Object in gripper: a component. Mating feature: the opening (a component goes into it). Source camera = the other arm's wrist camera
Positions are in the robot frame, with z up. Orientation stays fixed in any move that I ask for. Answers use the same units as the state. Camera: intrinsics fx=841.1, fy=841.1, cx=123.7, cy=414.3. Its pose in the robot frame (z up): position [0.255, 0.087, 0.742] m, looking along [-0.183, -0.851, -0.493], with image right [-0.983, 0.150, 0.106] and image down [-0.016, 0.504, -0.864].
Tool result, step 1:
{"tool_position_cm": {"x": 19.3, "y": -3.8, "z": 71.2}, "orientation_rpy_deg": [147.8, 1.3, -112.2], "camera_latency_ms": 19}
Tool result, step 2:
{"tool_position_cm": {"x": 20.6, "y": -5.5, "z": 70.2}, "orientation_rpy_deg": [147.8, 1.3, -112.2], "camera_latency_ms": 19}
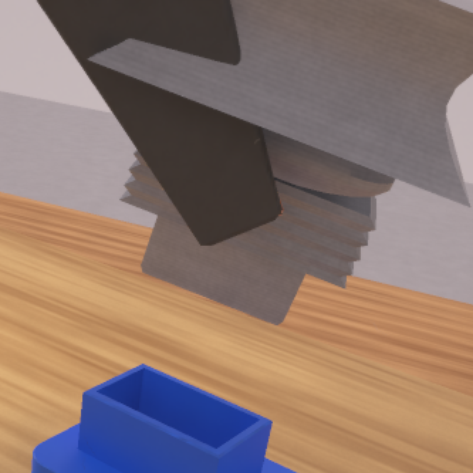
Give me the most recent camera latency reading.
19 ms

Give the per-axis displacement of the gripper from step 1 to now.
{"x": 1.3, "y": -1.7, "z": -1.0}
